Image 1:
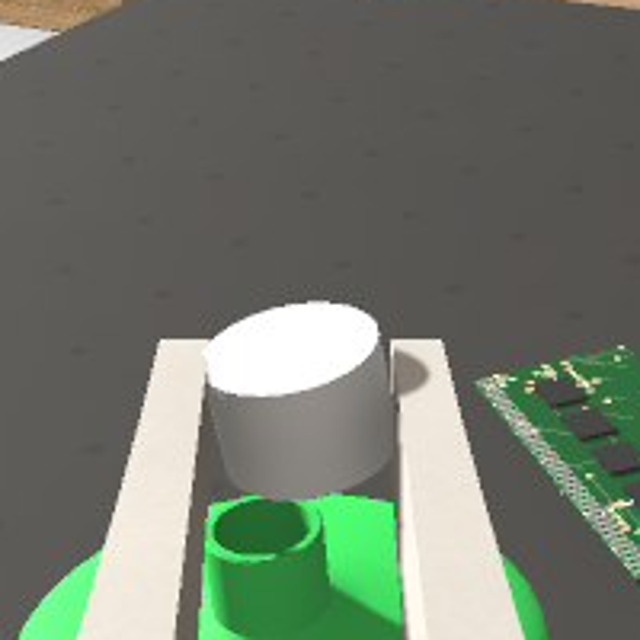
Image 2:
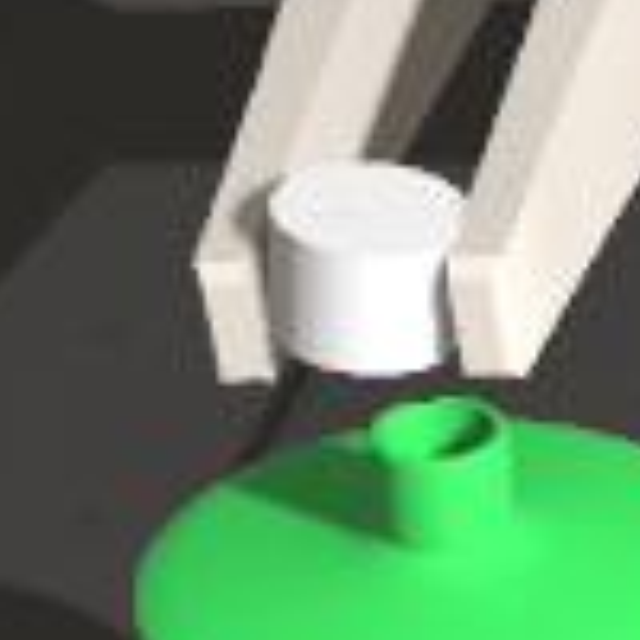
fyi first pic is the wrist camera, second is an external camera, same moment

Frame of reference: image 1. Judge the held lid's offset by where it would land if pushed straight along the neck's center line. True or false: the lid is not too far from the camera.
True
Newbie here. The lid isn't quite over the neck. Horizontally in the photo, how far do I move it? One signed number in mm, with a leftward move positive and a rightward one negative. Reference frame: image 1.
+6.1 mm
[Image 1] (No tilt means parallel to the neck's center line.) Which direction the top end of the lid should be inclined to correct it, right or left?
It should be inclined to the right.
